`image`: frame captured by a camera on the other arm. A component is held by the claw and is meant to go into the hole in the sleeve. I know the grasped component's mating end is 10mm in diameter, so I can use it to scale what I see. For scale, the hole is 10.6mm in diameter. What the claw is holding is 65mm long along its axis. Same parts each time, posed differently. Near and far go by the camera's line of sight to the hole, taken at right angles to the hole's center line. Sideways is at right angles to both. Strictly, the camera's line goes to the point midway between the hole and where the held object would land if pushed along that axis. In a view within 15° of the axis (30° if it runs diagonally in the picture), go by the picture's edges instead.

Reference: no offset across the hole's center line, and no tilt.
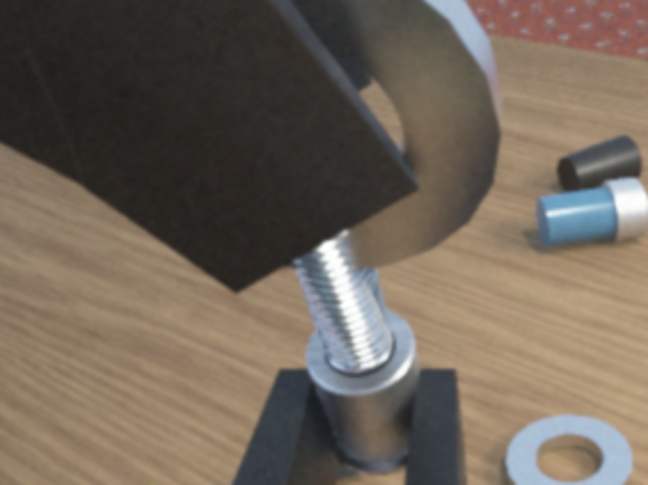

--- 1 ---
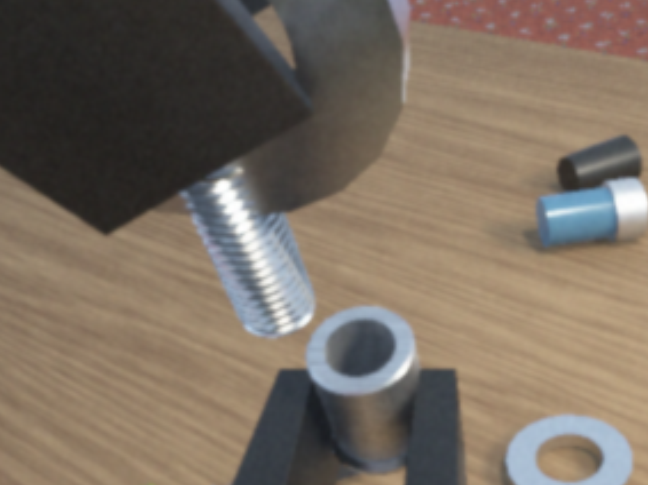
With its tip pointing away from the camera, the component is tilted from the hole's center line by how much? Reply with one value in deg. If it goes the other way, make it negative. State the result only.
0
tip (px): (278, 309)

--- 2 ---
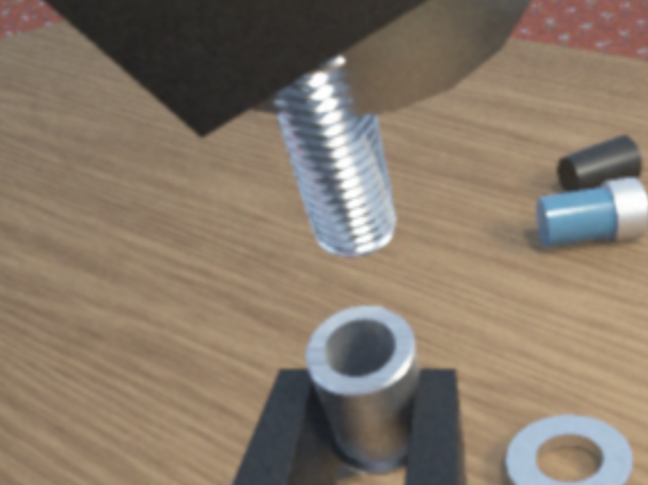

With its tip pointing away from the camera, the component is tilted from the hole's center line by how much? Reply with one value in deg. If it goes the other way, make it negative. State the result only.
4
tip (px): (355, 227)

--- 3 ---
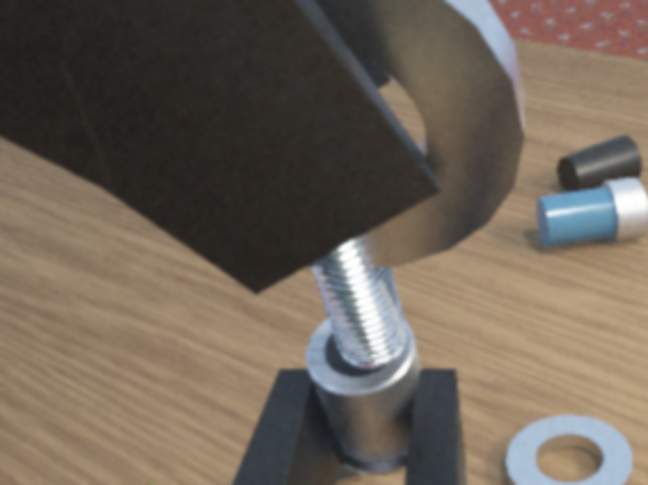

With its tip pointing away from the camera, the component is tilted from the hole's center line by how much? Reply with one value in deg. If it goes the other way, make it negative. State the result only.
2
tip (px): (372, 341)

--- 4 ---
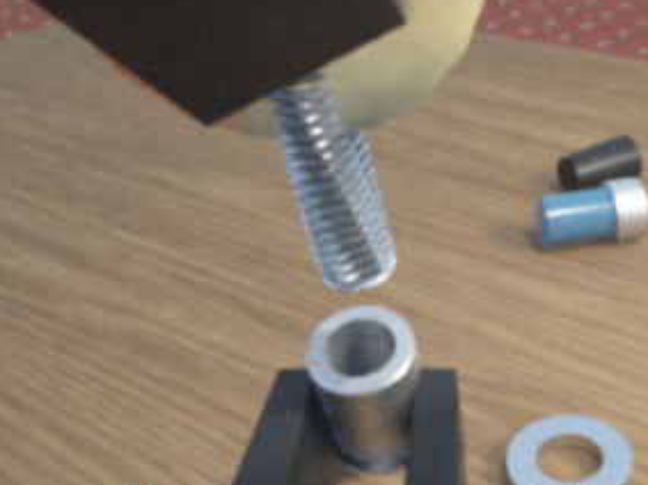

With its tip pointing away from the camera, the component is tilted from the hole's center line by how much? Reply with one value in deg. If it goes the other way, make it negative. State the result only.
-13
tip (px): (359, 269)
